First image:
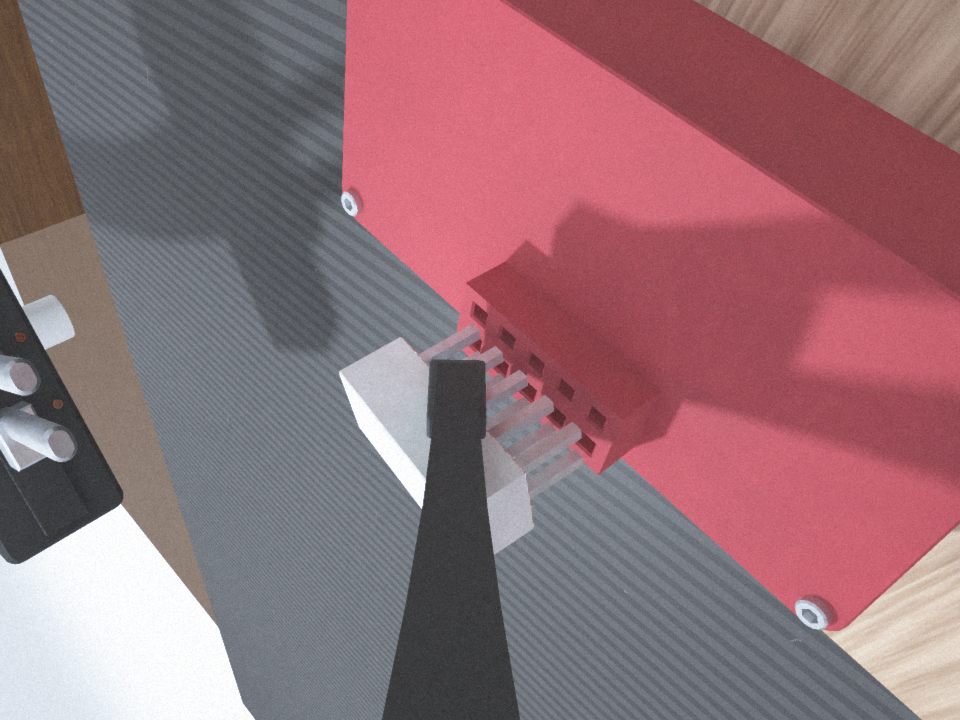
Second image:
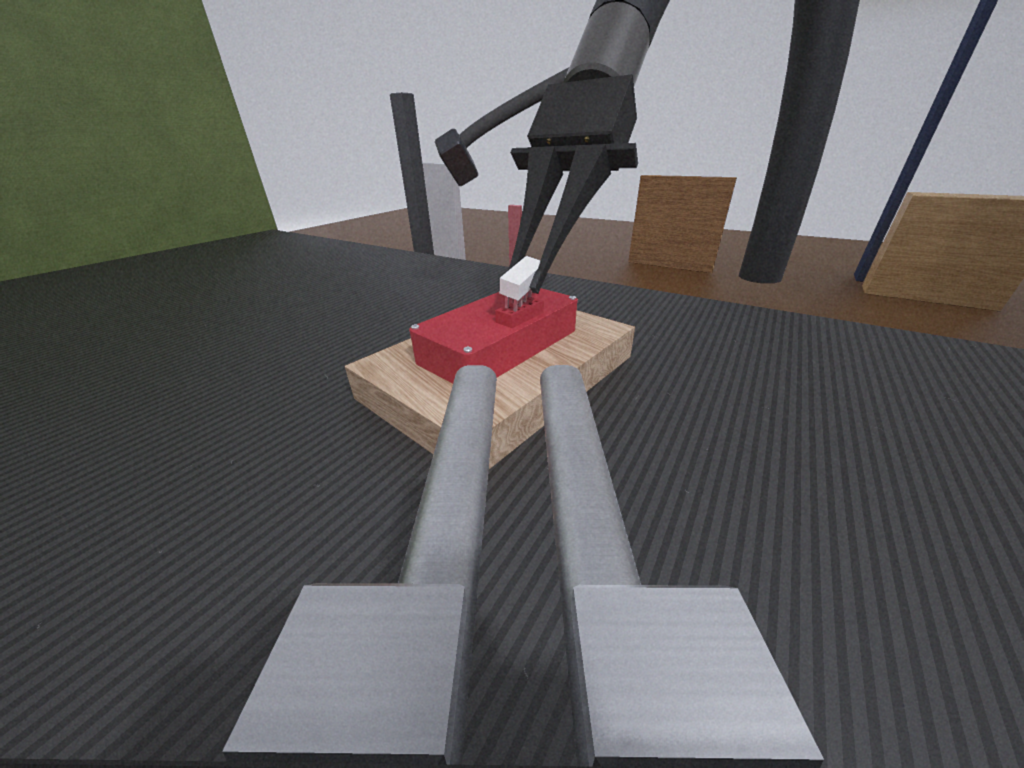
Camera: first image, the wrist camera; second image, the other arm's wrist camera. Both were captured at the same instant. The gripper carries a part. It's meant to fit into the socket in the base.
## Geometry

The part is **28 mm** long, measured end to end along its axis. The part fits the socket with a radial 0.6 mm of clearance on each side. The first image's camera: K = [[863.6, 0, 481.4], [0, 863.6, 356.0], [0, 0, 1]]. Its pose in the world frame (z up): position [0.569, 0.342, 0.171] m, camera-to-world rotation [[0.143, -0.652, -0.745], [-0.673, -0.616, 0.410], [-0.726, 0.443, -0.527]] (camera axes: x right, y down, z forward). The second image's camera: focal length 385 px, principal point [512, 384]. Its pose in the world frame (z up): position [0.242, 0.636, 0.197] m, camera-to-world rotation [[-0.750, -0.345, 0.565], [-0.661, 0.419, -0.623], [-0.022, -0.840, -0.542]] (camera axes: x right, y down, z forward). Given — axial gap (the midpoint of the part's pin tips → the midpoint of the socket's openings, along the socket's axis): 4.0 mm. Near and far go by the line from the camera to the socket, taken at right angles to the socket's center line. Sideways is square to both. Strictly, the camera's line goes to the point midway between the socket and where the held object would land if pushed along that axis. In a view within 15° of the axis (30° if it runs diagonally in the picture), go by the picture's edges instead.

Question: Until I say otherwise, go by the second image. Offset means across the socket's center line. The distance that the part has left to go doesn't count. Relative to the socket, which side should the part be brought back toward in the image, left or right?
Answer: Left
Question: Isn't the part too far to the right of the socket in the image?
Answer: Yes
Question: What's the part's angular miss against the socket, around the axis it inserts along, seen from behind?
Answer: 11 degrees counterclockwise
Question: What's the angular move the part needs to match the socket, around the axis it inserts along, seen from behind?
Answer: 11 degrees clockwise
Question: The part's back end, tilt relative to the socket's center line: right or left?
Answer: Right
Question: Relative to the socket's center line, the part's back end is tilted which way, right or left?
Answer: Right
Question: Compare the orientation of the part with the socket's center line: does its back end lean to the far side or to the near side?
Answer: Near side
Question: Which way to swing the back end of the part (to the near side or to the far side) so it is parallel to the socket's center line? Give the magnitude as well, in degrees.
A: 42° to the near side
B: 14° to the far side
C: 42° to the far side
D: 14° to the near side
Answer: B
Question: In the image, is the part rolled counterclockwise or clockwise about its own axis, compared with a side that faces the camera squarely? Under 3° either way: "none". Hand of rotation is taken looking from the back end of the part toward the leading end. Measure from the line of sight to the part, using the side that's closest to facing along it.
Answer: Clockwise
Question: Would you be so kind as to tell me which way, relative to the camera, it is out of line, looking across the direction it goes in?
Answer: Away from the camera
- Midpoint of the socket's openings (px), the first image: [531, 378]
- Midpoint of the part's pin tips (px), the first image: [525, 391]
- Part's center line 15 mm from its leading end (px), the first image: [460, 431]
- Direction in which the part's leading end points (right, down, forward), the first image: [0.82, -0.48, 0.30]
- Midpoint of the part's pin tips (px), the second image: [520, 299]
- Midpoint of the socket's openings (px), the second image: [520, 305]
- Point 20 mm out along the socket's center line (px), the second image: [519, 281]
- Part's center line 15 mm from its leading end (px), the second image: [521, 284]
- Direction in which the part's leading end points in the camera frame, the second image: [-0.05, 0.69, 0.72]
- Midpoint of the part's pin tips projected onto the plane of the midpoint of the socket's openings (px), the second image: [520, 304]
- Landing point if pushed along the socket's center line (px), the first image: [540, 381]
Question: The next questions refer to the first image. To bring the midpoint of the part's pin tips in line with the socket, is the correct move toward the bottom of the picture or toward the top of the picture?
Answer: Up
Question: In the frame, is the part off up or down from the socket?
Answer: down
